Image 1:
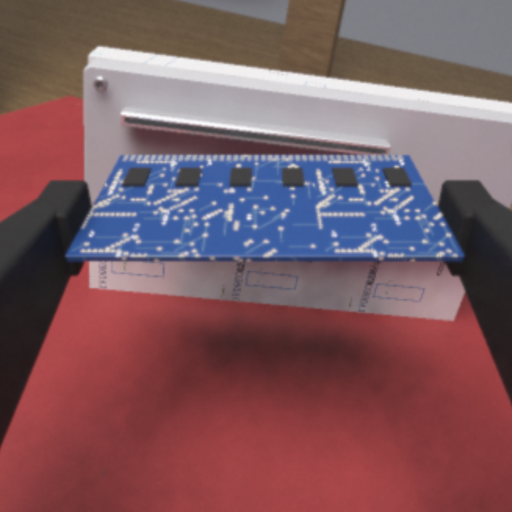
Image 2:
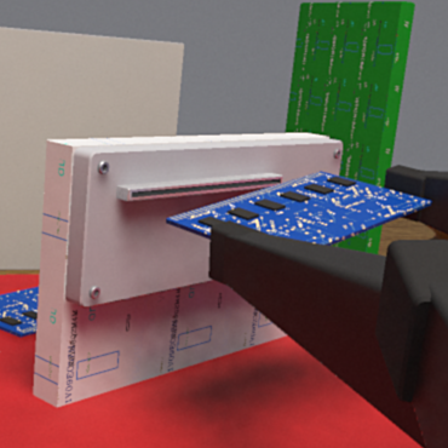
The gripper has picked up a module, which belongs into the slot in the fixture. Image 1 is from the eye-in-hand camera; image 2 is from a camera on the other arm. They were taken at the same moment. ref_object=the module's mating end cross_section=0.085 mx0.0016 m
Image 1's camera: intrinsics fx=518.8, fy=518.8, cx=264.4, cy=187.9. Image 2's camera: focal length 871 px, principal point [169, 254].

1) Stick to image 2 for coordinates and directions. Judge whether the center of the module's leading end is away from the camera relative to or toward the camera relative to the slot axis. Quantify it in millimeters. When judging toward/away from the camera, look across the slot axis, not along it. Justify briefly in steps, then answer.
Image 2: leading end at [249, 194], slot at [213, 187]
Image 1: leading end at [264, 156], slot at [258, 136]
Let g be the gap along the axis, d the offset away from image 2's camera, and s the offset downward in image 2
s ≈ -0.4 mm
In image 2 it looks 13.5 mm out along the axis: 0.78 g + 0.63 d = 13.5
In image 1 it looks 1.4 mm across the axis (right is positive): 0.91 d - 0.41 s = 1.4
Solving: g = 16.2 mm, d = 1.4 mm
Answer: 1.4 mm away
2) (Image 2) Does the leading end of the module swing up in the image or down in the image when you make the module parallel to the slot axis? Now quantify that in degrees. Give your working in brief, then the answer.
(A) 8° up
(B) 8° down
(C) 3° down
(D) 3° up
Leading end at [249, 194]
30 mm back along its center line: [316, 215]
If it were straight, that would be at [318, 210]
The difference has a component of 5.4 px down in the image
At about 2.95 px/mm, that's 5.4 / 2.95 = 1.8 mm
Its rear end leans asin(1.8 / 30) = 3° that way, so its leading end points up in the image
Answer: C
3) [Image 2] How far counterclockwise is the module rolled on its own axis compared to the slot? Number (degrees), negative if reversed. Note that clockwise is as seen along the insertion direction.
8
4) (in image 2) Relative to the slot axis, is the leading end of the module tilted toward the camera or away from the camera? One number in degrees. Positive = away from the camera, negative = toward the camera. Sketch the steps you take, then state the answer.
If it were straight, the module would be seen about 53° from end-on
It's seen about 52° from end-on
Its rear end leans 53 - 52 = 1° toward the camera, so its leading end points away from the camera
Answer: 1
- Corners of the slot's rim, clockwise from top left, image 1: [130, 117], [381, 148], [380, 154], [130, 123]
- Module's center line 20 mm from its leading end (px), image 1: [264, 191]
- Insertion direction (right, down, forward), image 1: [-0.04, -0.45, 0.89]
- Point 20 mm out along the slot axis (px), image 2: [255, 197]
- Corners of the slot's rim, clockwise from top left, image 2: [135, 191], [278, 178], [278, 183], [134, 197]
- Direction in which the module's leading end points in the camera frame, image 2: [-0.70, -0.28, 0.66]
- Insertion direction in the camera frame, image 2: [-0.72, -0.23, 0.65]
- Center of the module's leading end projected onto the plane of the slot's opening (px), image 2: [215, 186]
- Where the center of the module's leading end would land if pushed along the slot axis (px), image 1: [262, 136]
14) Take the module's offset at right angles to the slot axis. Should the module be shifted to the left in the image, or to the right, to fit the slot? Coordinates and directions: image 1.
It should be shifted to the left.
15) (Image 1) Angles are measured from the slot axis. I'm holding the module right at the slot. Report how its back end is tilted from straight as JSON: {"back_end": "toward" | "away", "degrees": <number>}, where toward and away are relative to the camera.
{"back_end": "away", "degrees": 3}
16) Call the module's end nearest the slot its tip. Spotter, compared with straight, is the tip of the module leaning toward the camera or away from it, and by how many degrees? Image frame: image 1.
Toward the camera, 3°
